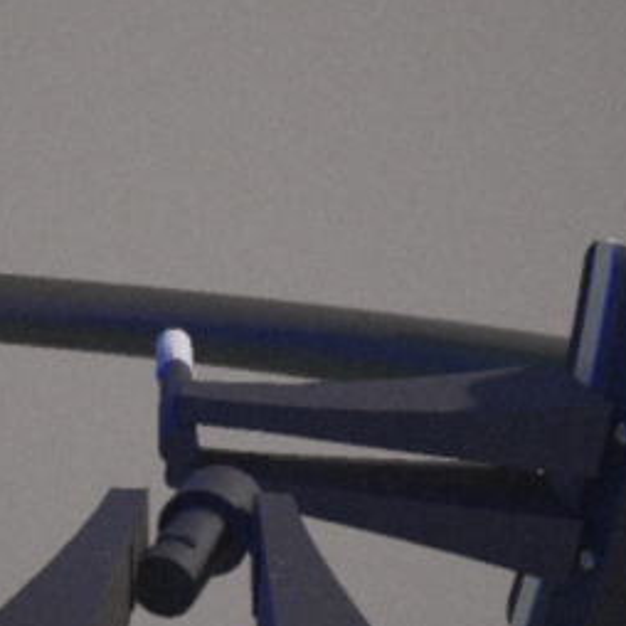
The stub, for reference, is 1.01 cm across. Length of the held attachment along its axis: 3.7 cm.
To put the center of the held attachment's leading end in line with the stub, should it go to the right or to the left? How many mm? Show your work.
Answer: Leading end at (222, 507), stub at (178, 447)
Gap along the axis ≈ 29.0 mm
Pushed straight on, it lands at (214, 458)
Its miss has a component of 34.8 px to the right
Scale that way ≈ 4.14 px/mm
Offset = 34.8 / 4.14 = 8.4 mm
Final answer: Left, 8.4 mm
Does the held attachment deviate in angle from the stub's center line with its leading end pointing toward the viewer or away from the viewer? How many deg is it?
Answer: Away, 3°
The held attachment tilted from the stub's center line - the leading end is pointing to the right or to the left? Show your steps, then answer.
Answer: Leading end at (222, 507)
30 mm back along its center line: (175, 569)
If it were straight, that would be at (233, 576)
The difference has a component of 57.1 px to the left
At about 5.66 px/mm, that's 57.1 / 5.66 = 10.1 mm
Its back end leans asin(10.1 / 30) = 20° that way, so its leading end points to the right
Final answer: Right
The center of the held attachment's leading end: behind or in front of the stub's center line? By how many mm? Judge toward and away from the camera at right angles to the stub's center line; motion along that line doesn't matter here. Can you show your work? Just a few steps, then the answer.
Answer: Leading end at (222, 507), stub at (178, 447)
Gap along the axis ≈ 29.0 mm
Pushed straight on, it lands at (214, 458)
Its miss has a component of 14.1 px away from the viewer
Scale that way ≈ 3.85 px/mm
Offset = 14.1 / 3.85 = 3.7 mm
Final answer: Behind, 3.7 mm
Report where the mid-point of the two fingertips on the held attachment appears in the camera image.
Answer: (200, 519)
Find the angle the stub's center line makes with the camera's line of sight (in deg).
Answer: 20°
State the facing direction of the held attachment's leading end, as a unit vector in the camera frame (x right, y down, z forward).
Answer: [0.35, -0.16, 0.93]
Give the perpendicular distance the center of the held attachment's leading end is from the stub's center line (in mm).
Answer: 9.2 mm
